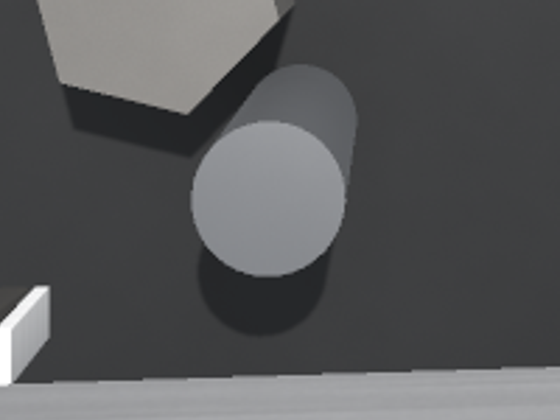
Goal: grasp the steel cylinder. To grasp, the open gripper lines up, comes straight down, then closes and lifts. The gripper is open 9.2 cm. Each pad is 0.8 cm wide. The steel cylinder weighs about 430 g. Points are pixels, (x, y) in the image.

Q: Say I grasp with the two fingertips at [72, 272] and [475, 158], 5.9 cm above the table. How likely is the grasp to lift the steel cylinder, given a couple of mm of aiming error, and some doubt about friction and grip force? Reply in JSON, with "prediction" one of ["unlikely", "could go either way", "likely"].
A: {"prediction": "likely"}
